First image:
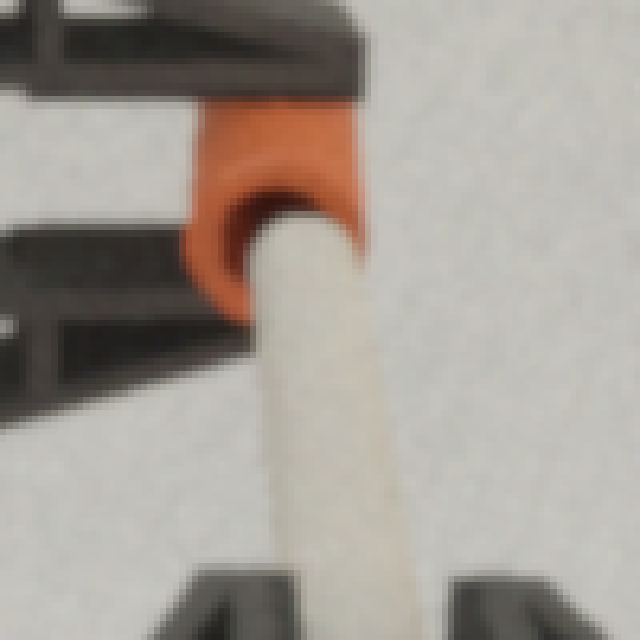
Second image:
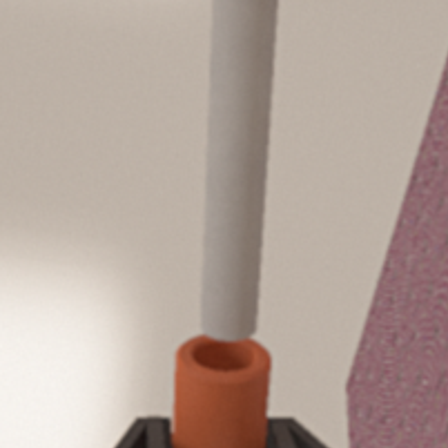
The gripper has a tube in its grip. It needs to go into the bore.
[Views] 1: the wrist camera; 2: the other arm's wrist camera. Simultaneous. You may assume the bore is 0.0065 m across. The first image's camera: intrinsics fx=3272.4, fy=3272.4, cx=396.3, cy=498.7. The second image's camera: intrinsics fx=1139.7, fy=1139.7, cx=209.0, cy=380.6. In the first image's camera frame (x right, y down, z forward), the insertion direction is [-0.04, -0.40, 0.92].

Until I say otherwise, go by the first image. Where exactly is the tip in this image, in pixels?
[304, 267]

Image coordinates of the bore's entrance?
[277, 244]

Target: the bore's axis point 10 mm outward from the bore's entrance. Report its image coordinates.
[277, 305]

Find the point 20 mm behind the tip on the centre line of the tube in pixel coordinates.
[321, 398]

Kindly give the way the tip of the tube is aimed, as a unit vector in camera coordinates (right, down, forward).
[-0.07, -0.39, 0.92]

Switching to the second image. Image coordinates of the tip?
[228, 327]

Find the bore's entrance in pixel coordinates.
[223, 354]

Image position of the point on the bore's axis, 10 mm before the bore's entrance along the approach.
[229, 268]

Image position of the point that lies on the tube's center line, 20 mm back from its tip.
[238, 142]

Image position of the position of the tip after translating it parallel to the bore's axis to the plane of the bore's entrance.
[227, 346]

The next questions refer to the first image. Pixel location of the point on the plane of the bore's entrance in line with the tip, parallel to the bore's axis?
[303, 253]

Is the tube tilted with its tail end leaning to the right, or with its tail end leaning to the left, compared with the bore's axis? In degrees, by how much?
Right, 2°

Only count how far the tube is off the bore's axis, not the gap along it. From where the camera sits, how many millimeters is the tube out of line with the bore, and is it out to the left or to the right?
1.5 mm, to the right

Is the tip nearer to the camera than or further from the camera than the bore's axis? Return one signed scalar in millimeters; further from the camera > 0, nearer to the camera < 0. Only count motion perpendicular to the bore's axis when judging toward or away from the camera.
0.6
